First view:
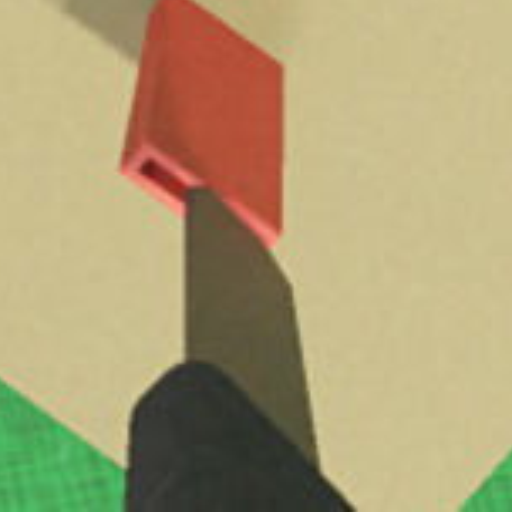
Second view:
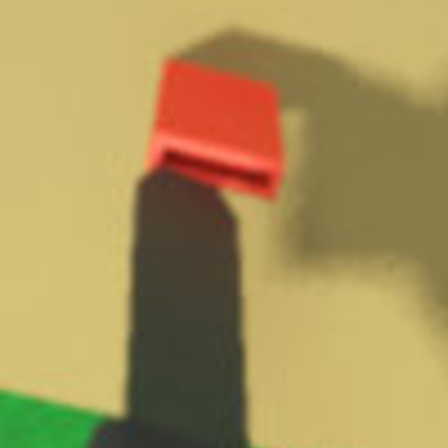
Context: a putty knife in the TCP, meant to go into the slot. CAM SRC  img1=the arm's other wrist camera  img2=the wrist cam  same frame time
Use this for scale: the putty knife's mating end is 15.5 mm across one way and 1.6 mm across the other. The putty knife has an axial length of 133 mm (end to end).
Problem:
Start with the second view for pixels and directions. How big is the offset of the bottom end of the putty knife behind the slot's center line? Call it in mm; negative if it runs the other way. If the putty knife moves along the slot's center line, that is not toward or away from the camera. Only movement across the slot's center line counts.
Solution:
1
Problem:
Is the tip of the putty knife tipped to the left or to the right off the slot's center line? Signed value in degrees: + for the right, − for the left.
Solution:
-1
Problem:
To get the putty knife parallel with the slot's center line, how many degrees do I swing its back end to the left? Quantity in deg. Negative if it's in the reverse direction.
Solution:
1
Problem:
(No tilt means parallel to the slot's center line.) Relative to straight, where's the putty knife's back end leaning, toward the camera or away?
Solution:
It's leaning away from the camera.
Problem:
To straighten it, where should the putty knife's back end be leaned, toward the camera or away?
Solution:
It should be leaned toward the camera.
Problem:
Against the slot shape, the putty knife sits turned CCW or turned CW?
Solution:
CW
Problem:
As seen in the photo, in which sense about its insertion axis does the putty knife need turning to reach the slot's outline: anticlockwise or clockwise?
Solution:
anticlockwise
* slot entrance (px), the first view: (199, 204)
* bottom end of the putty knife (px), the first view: (235, 218)
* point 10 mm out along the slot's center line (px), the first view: (195, 247)
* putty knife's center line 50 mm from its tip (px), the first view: (250, 388)
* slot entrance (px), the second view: (215, 167)
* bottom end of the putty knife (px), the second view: (187, 177)
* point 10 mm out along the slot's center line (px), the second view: (215, 187)
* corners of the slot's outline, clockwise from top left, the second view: (162, 145), (272, 172), (267, 189), (159, 162)
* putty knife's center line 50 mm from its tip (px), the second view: (187, 370)
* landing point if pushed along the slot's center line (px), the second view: (187, 174)
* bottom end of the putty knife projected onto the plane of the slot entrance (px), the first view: (236, 211)
